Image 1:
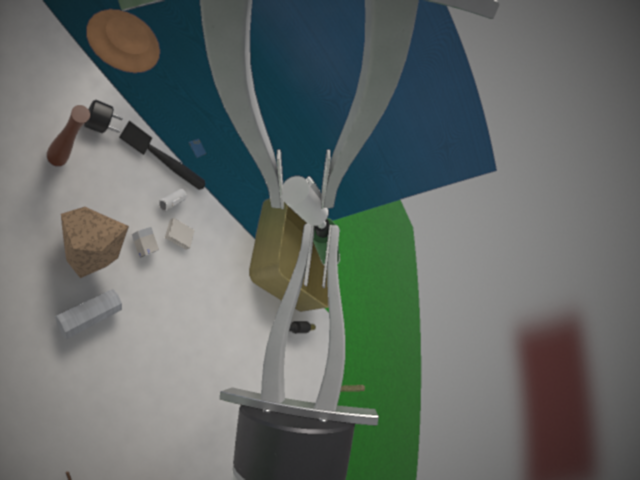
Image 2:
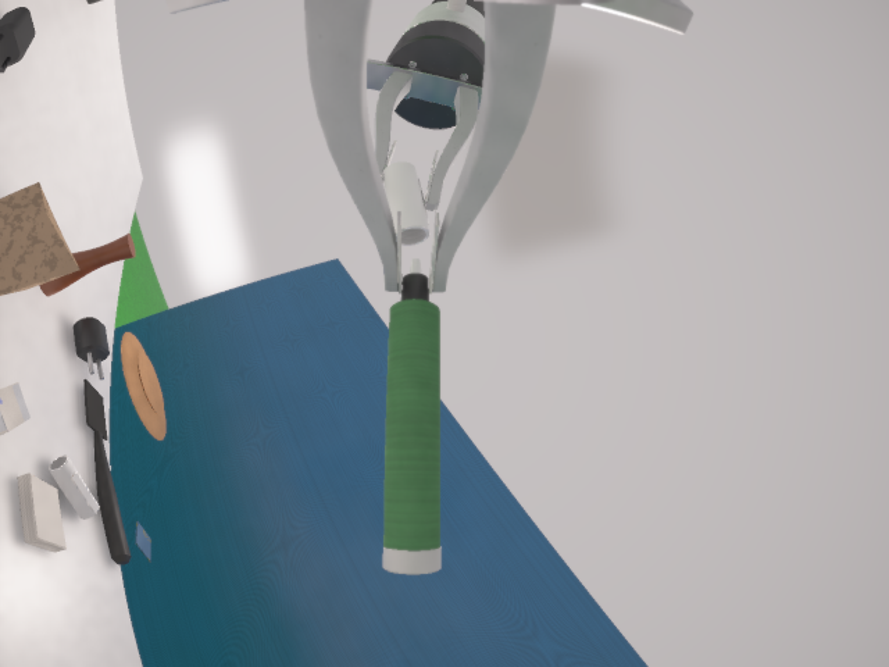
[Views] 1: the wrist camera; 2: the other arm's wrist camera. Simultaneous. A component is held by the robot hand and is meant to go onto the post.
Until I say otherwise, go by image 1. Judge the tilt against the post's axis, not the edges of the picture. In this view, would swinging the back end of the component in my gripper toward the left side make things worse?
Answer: Yes
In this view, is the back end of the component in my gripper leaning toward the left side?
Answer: Yes
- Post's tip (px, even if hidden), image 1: (320, 219)
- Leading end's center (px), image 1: (315, 213)
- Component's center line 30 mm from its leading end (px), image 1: (299, 195)
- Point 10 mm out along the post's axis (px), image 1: (319, 214)
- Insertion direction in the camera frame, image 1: [0.11, 0.25, 0.96]
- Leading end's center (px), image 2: (412, 236)
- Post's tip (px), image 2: (416, 260)
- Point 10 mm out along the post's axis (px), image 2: (416, 240)
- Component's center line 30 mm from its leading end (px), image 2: (401, 183)
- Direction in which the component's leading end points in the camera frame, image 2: [0.19, 0.94, -0.30]
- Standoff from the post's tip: 12 mm
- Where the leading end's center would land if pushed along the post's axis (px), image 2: (411, 260)
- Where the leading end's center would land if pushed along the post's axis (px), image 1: (317, 219)
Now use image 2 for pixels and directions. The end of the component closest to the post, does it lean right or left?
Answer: It leans right.
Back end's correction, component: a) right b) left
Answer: a
